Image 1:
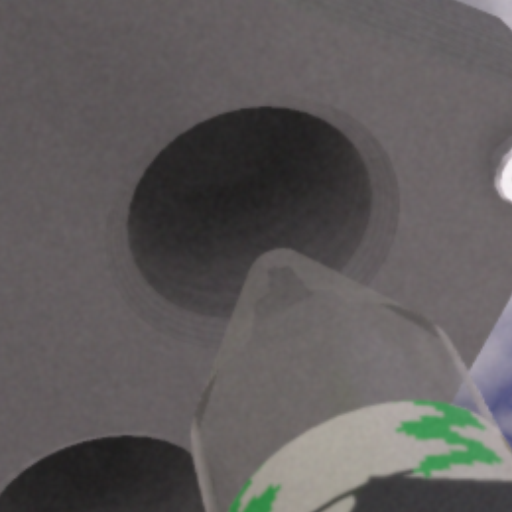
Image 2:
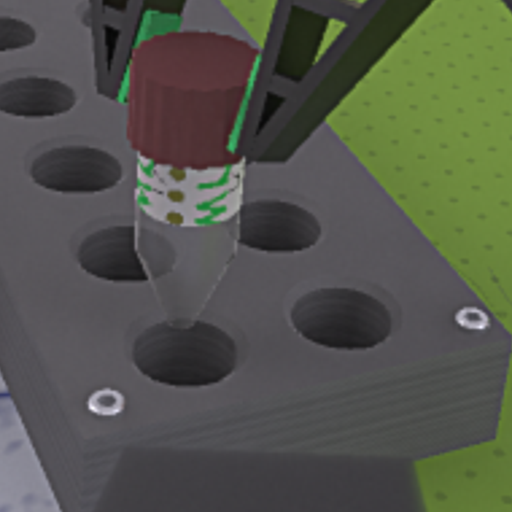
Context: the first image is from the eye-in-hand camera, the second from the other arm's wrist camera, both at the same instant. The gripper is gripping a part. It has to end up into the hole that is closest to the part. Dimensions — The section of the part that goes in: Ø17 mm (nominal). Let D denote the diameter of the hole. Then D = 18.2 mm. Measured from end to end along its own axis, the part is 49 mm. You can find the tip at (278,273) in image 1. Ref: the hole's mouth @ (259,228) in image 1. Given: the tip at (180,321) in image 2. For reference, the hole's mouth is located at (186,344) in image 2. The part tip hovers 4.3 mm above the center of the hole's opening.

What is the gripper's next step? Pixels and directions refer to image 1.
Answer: Move the part 1.3 mm towards the camera. Then push it straight in.
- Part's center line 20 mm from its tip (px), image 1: (353,468)
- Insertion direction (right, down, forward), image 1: [-0.40, -0.46, 0.79]
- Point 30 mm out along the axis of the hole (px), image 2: (197,195)
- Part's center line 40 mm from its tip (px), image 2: (194,112)
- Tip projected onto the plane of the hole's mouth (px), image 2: (179,342)
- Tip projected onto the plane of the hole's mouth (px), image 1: (264,242)
